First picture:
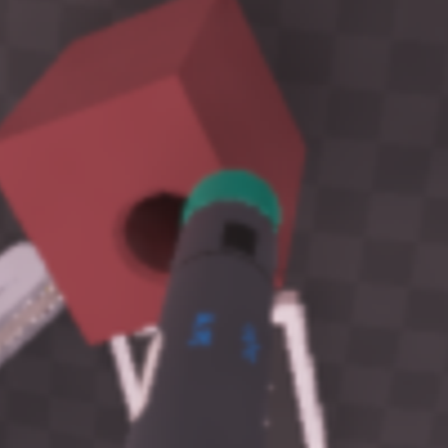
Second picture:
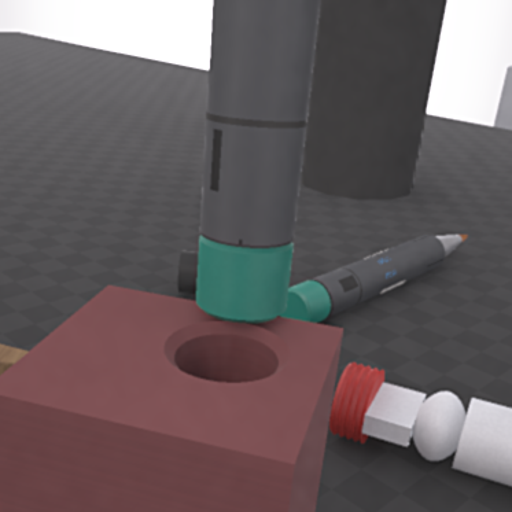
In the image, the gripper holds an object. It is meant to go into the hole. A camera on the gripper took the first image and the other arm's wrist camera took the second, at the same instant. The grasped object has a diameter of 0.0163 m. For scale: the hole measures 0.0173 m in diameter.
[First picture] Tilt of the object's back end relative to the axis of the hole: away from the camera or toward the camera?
toward
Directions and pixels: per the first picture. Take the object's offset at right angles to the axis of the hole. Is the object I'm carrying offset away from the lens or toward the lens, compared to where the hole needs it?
It's offset toward the lens.
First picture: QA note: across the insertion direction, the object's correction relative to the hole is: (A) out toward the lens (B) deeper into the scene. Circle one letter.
B
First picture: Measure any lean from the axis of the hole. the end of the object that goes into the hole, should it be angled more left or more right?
right
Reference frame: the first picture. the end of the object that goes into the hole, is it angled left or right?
left
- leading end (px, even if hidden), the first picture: (233, 209)
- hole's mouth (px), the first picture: (168, 239)
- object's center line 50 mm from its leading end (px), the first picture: (210, 360)
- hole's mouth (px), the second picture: (227, 349)
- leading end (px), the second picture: (240, 308)
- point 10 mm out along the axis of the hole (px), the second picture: (230, 293)
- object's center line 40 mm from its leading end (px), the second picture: (260, 70)
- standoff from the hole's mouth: 0.9 mm
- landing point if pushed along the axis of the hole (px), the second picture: (240, 312)
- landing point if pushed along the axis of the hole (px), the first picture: (234, 207)
